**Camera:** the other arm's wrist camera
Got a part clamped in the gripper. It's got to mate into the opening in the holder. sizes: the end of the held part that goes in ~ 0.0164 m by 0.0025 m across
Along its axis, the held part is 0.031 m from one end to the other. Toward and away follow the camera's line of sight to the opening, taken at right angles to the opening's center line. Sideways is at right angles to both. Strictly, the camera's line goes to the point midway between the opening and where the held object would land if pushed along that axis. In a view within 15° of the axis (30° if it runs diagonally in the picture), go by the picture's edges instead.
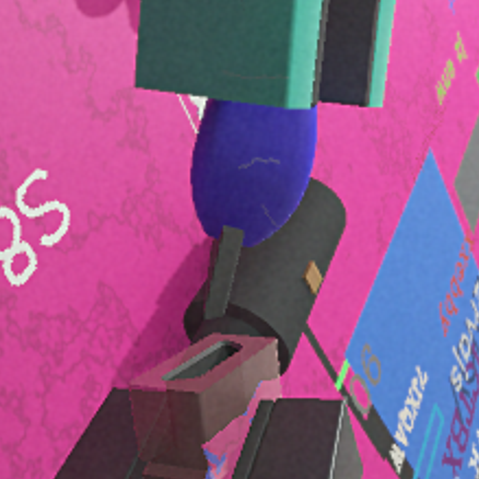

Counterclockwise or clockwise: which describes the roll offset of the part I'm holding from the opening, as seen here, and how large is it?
Counterclockwise, 24°.
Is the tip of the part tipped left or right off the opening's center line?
left
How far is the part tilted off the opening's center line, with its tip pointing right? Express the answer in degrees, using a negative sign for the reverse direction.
-15
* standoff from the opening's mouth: 10.1 mm
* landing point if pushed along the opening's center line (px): x=223, y=367
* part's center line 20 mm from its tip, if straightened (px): x=207, y=120
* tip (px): x=215, y=287
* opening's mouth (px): x=207, y=359
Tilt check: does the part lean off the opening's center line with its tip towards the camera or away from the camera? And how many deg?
away, 20°
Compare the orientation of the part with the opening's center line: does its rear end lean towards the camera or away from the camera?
towards
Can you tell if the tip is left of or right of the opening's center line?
right
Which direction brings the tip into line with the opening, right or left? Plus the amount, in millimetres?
left, 1.9 mm
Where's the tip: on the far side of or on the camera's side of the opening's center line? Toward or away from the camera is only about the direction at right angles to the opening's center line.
camera's side
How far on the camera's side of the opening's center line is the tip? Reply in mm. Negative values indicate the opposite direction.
3.7
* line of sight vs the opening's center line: 73°
